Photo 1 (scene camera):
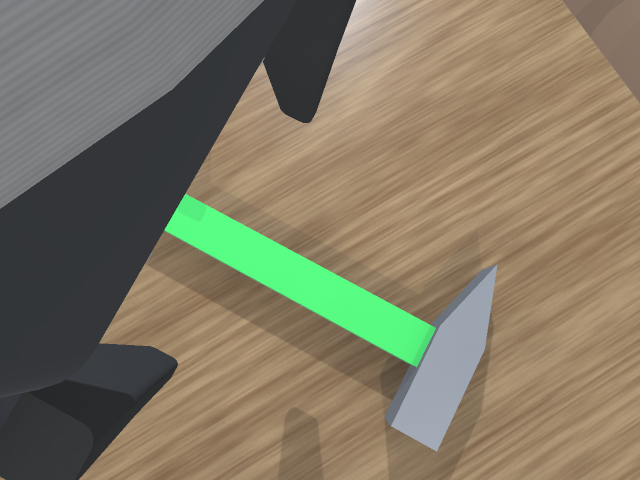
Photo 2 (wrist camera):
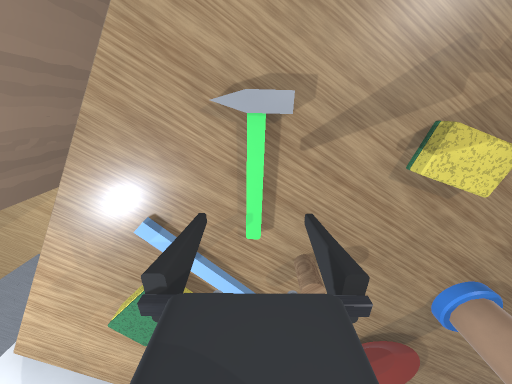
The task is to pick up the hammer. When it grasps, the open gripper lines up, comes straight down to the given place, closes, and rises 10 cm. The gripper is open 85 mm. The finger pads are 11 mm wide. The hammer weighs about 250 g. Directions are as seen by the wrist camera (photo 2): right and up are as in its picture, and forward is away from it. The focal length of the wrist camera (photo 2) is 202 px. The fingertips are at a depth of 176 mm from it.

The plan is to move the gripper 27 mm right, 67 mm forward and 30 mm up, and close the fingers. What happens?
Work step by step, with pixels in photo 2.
Open fingertips: [243, 185] and [314, 186]
Their height above the table: 8 mm
Way in: clear.
The fingers overlap it by 8 mm from their tips.
Width at the pads: 21 mm
Once gripped, the pads press on it about 15° from head-on.
Weight: about 250 g
Center of mass: [259, 111], 83 mm horizontally from the middle of where it's gripped
That's more twist than the pads can resist.
Answer: It swings in the fingers, since they grip too far from its center of mass.

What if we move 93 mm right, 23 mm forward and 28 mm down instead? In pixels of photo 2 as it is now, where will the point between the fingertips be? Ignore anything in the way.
[350, 243]

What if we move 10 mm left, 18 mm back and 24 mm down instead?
[242, 252]
